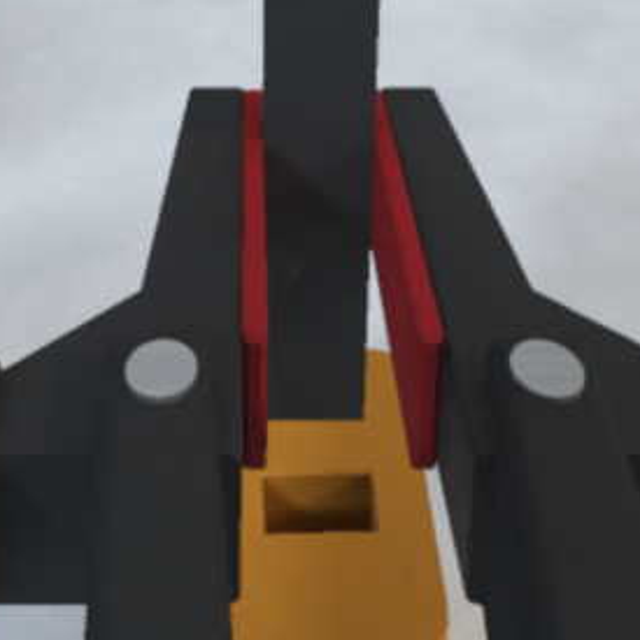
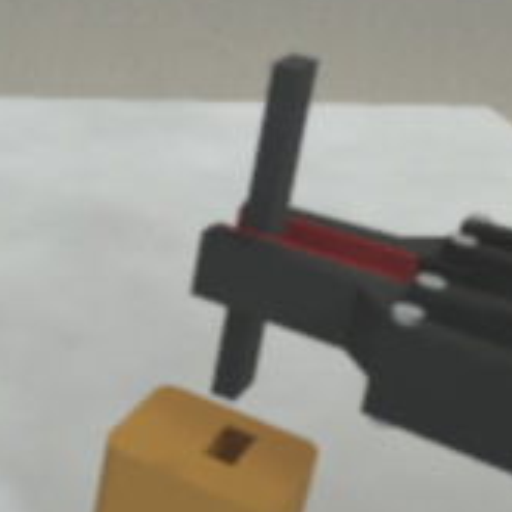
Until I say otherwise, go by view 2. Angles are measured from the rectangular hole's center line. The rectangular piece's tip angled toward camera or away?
toward
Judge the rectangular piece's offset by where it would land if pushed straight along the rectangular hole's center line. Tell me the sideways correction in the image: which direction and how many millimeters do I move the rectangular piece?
Right, 2 mm
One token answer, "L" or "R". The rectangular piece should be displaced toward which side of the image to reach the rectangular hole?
R
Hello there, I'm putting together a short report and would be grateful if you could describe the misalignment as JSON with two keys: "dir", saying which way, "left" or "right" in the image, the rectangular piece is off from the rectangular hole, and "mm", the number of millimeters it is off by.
{"dir": "left", "mm": 2}
